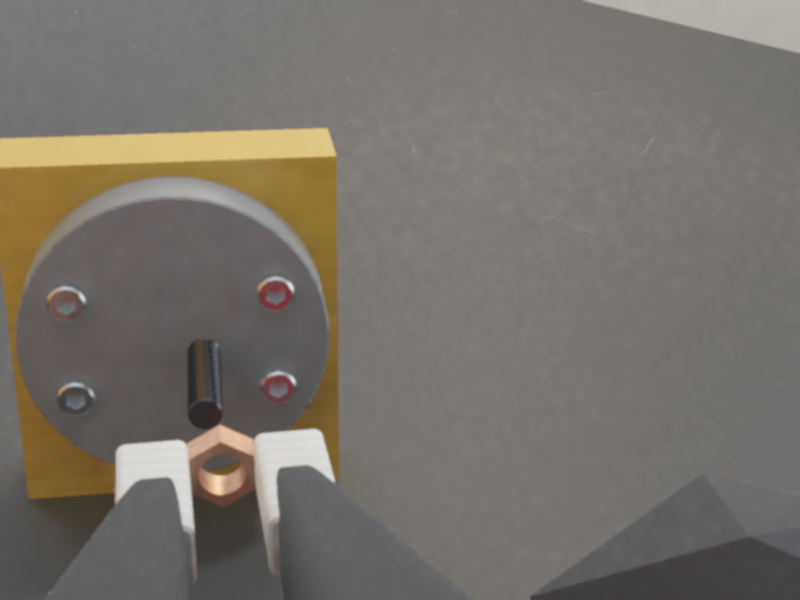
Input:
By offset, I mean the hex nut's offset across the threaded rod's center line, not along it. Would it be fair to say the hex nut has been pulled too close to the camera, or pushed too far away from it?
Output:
pulled
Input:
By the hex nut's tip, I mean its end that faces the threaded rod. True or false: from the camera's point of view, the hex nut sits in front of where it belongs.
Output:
True
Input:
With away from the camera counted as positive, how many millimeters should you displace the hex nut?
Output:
6.1 mm
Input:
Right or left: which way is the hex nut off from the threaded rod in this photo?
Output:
It's off to the right.
